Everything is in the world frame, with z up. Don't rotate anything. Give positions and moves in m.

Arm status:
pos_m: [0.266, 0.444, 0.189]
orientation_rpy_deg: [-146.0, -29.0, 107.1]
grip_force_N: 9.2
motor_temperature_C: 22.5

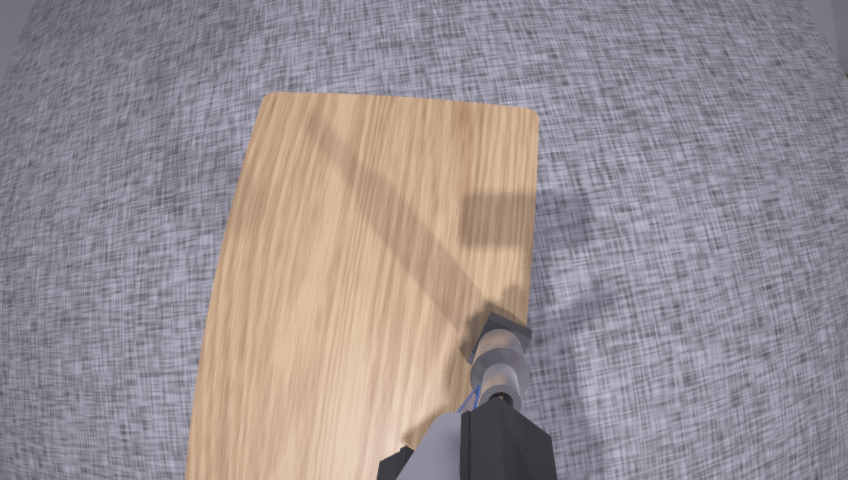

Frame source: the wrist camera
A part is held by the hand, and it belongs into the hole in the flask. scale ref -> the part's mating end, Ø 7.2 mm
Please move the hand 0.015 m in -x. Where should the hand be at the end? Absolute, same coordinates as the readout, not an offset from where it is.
[0.251, 0.444, 0.189]

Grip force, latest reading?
9.2 N
